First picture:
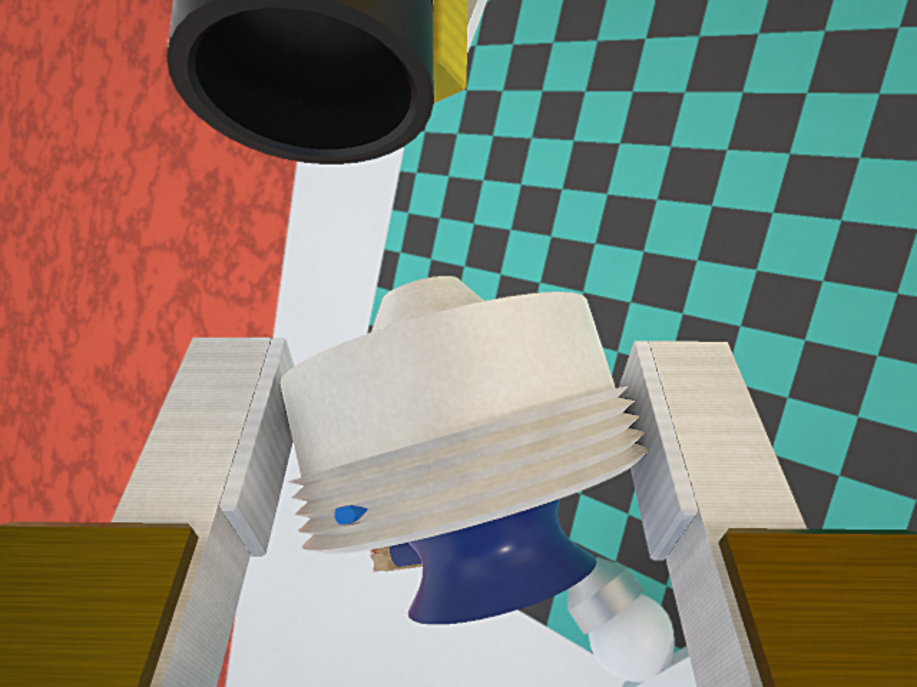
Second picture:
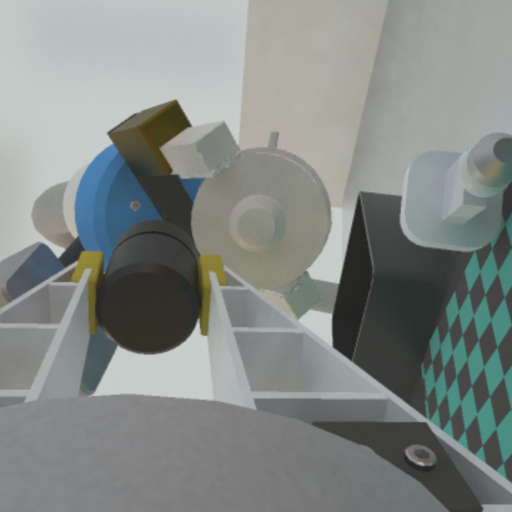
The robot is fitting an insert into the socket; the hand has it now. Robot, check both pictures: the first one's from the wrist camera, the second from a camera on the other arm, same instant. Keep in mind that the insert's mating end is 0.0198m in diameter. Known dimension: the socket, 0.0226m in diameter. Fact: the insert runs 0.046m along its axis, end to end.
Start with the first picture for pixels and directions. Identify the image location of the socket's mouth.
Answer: (307, 96)

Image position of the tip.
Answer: (421, 291)

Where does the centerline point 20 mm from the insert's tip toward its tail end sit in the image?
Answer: (454, 412)

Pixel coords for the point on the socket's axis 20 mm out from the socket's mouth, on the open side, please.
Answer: (299, 268)

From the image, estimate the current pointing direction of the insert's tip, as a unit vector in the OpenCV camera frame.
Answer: [-0.27, -0.95, 0.16]

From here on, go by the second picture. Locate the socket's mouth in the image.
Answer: (155, 260)

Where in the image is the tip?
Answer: (255, 226)

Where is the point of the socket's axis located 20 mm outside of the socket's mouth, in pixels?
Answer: (159, 239)

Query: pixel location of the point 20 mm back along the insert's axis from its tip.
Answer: (260, 219)

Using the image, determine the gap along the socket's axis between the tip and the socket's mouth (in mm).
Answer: 11.6

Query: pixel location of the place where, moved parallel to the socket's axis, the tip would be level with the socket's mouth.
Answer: (259, 238)

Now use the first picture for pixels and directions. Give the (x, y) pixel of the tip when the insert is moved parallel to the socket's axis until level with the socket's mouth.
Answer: (421, 224)

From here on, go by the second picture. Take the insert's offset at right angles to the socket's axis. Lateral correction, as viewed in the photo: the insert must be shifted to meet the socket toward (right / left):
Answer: Left

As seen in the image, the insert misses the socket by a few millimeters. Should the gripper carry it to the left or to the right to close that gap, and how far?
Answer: To the left, 33.4 mm

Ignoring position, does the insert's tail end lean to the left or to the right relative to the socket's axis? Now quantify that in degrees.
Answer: 10.0° right

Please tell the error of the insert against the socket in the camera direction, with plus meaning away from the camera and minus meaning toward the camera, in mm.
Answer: -5.7 mm

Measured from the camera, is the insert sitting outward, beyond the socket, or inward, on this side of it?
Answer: Inward

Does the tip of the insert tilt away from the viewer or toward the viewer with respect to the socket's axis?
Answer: toward

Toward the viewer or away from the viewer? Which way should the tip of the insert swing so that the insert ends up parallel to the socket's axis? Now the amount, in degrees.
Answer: 11.3° away

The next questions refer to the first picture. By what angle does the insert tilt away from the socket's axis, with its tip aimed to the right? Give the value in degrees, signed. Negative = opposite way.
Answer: -14.9
